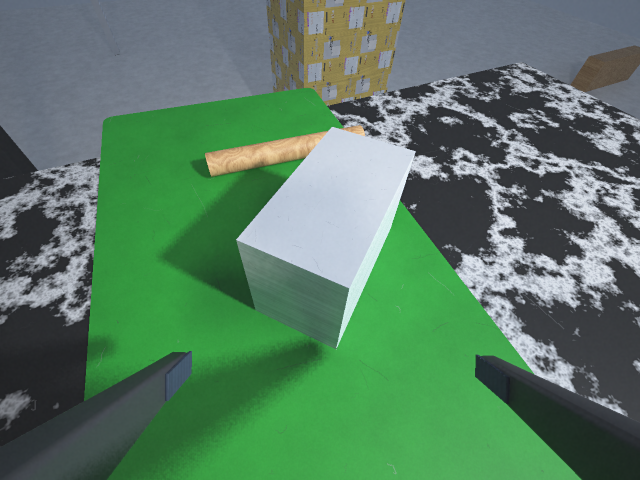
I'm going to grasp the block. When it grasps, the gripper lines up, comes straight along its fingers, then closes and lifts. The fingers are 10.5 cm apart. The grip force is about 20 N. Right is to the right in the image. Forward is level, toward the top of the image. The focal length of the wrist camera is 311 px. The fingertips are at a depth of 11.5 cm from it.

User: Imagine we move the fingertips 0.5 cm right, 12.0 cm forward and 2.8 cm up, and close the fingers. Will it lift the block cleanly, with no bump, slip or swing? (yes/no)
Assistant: no

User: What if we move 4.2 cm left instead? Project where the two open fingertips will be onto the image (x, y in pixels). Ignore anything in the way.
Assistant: [75, 360] and [364, 364]

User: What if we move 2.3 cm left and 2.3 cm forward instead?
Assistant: [149, 303] and [403, 307]
